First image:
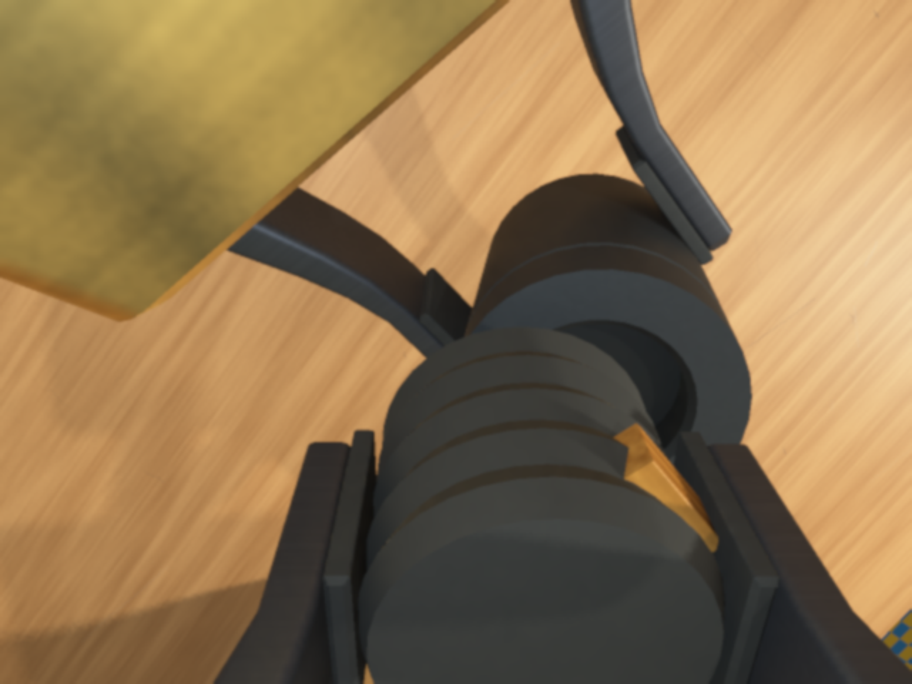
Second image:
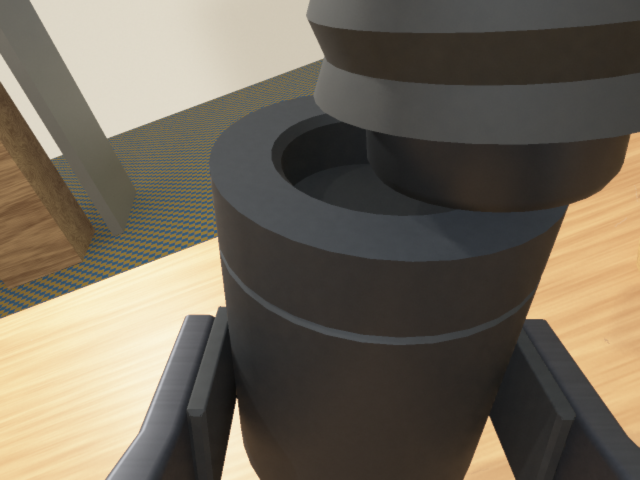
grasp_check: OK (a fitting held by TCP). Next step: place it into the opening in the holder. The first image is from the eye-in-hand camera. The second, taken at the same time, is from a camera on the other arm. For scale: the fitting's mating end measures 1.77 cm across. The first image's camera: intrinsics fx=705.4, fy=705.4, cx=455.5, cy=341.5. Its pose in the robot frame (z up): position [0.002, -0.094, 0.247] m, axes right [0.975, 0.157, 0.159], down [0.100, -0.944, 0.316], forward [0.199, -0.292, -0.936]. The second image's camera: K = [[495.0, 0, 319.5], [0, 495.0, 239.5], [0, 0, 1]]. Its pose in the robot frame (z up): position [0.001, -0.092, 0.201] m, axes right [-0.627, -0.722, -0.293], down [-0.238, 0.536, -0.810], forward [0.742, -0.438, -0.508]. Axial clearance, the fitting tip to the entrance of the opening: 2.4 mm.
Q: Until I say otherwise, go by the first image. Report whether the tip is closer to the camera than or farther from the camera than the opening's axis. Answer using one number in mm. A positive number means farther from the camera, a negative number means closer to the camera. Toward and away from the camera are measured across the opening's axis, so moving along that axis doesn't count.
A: -0.6

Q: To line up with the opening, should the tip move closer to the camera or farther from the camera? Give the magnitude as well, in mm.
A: 0.6 mm farther

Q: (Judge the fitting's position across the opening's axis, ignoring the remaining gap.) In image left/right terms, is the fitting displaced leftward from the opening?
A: Yes

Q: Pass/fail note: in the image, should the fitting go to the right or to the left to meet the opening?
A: To the right

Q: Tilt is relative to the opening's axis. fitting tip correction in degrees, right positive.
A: 8.3

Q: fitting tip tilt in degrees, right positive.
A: -8.3

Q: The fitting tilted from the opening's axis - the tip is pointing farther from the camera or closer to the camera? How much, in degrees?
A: 0.4 deg closer
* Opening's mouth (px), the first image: (596, 407)
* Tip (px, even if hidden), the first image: (510, 411)
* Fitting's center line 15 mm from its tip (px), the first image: (523, 511)
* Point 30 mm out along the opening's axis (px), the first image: (615, 653)
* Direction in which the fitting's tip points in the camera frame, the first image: [-0.01, -0.46, 0.89]
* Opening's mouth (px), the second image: (385, 152)
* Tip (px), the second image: (485, 159)
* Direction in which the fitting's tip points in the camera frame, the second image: [0.09, 0.85, 0.51]
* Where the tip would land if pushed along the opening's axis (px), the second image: (478, 187)
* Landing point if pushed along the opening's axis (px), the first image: (511, 399)

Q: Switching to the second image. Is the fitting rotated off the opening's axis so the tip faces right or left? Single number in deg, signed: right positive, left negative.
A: 7.5

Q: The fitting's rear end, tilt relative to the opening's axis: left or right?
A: Left

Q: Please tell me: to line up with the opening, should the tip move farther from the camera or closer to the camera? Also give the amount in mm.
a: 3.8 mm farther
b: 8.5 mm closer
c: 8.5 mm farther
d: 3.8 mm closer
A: a

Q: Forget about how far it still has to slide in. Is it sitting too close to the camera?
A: Yes
